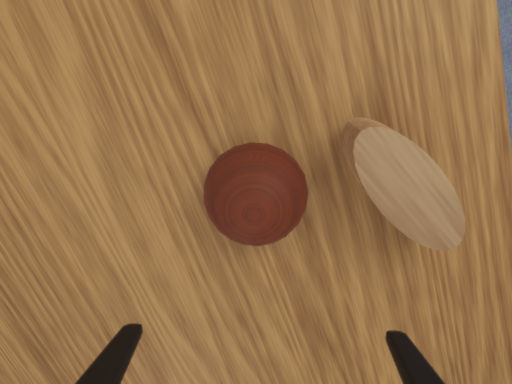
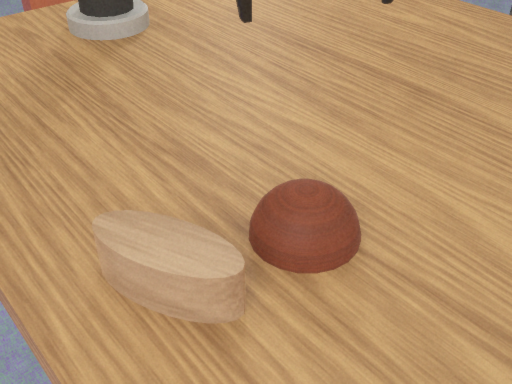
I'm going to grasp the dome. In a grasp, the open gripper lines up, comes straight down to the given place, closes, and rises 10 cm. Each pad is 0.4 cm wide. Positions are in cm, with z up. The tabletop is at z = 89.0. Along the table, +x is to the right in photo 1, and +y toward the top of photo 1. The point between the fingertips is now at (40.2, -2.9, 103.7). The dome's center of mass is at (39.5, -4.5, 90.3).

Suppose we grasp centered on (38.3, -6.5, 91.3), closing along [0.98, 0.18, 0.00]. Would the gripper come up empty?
Yes.
